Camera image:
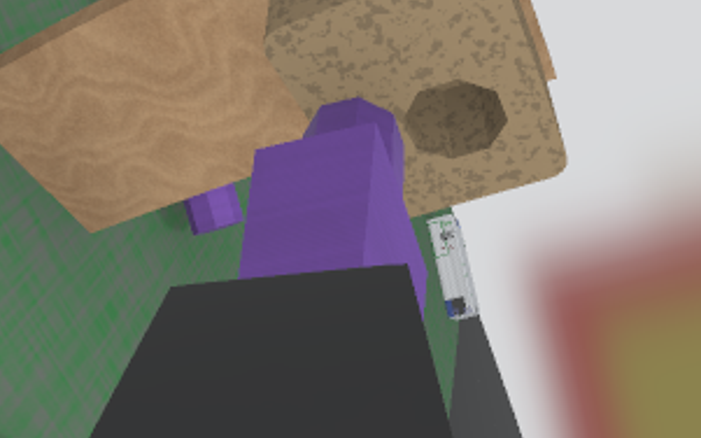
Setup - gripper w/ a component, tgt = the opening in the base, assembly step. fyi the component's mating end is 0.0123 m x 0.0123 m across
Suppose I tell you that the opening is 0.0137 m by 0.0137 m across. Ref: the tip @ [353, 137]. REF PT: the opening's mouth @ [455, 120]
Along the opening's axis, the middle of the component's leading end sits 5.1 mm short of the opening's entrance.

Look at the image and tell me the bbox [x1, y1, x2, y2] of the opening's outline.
[404, 80, 506, 157]

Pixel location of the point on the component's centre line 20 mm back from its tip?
[343, 238]

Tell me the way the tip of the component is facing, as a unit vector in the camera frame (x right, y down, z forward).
[0.09, -0.72, 0.69]

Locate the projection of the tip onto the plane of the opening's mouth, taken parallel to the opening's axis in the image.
[353, 111]

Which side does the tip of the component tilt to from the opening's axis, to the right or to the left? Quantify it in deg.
Right, 3°

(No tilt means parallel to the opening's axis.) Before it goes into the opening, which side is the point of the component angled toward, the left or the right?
It's angled toward the right.

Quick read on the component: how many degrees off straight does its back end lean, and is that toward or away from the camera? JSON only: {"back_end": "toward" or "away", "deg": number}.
{"back_end": "toward", "deg": 8}

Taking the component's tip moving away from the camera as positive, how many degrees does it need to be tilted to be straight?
-8°

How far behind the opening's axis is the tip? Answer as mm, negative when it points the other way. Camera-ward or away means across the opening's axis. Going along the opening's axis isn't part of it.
-2.9
